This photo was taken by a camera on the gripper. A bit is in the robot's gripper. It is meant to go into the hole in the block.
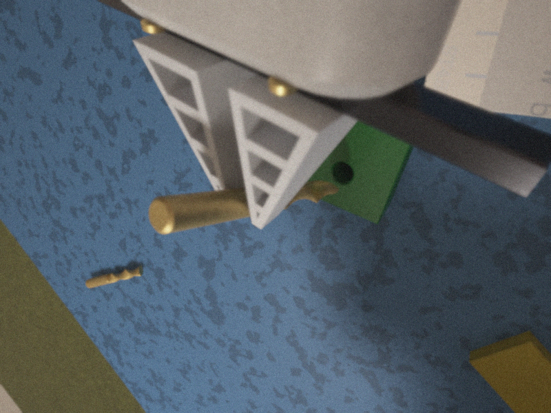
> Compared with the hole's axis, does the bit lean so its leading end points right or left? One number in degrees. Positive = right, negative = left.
+8

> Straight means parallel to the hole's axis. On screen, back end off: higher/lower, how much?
Higher, 14°

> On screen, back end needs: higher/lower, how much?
Lower, 14°

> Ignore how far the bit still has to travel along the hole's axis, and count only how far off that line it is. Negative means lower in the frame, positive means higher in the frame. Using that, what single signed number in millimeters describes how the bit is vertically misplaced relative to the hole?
-4 mm

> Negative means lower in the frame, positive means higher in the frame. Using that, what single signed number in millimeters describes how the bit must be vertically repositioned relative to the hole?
+4 mm
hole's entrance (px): (342, 173)
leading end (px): (329, 189)
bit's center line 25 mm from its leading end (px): (297, 194)
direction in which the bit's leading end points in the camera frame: [0.58, -0.11, 0.81]
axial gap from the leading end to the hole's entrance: 10 mm
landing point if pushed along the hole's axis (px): (337, 181)
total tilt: 16°
